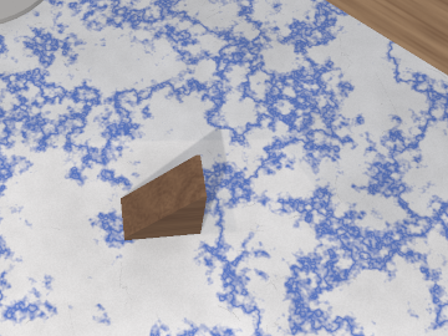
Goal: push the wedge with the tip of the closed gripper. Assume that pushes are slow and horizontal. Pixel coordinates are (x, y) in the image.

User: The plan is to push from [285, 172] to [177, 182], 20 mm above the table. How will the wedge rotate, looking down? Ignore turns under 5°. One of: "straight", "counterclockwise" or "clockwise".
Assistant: counterclockwise
